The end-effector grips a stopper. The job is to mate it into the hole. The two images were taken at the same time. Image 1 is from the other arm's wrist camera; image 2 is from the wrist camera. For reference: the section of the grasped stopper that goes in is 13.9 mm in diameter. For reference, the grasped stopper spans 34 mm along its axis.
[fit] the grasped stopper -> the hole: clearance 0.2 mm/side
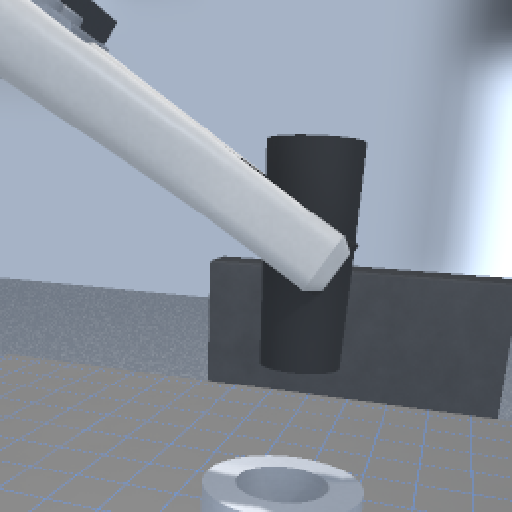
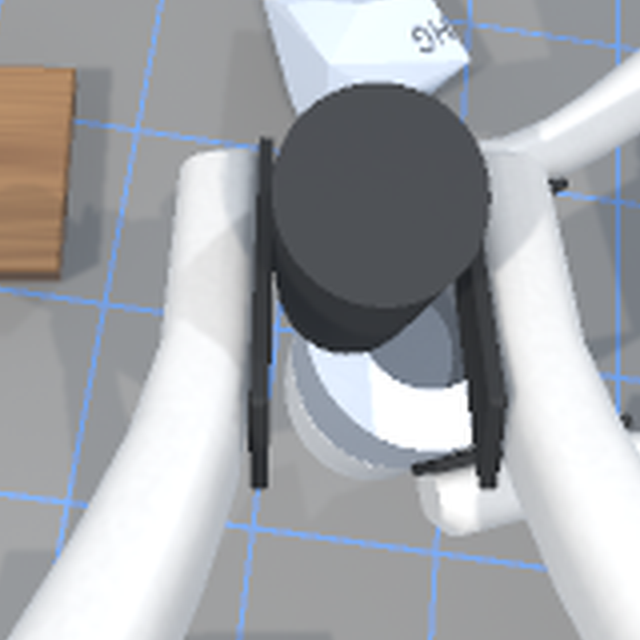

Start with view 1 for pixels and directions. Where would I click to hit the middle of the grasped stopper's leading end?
(299, 364)

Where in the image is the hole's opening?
(282, 483)

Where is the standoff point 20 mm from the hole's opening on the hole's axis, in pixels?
(291, 355)

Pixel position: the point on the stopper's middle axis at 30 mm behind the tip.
(314, 168)

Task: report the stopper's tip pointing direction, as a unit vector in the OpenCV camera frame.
[-0.05, 0.97, 0.24]

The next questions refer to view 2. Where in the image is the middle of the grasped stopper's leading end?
(347, 276)

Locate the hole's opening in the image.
(427, 311)

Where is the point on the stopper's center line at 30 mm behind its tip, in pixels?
(376, 202)

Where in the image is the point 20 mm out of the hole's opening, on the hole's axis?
(454, 276)

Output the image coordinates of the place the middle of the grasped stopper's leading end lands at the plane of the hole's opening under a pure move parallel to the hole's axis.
(336, 306)

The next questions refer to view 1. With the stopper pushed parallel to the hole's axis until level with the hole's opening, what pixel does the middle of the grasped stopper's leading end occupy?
(292, 463)

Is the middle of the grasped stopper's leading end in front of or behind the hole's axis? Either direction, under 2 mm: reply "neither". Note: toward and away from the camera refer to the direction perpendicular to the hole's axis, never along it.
behind

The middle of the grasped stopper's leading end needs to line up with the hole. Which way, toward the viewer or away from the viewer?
toward

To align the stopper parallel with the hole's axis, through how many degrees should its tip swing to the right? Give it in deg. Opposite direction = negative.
0

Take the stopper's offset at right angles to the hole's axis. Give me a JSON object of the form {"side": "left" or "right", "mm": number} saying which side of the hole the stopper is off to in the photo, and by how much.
{"side": "right", "mm": 1}

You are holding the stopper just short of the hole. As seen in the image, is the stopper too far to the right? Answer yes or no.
Yes

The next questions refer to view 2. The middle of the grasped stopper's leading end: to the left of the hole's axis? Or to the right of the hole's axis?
left
